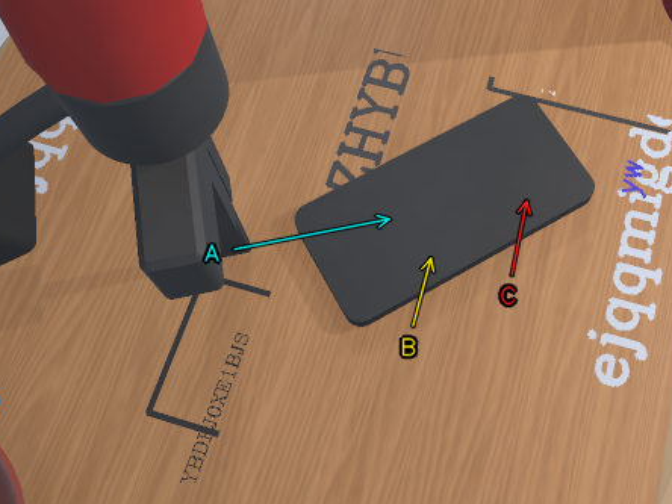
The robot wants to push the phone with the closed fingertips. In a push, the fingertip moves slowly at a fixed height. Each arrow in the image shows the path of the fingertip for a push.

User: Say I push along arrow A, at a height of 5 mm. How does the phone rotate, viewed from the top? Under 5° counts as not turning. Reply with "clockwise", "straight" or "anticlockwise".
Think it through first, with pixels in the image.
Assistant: The push goes from (234, 249) to (389, 219).
In the image, it goes mostly right.
The center of mass is at (445, 205).
The push's line passes through the center of mass.
Pushing right, through the center of mass, slides it with almost no turn.
Answer: straight
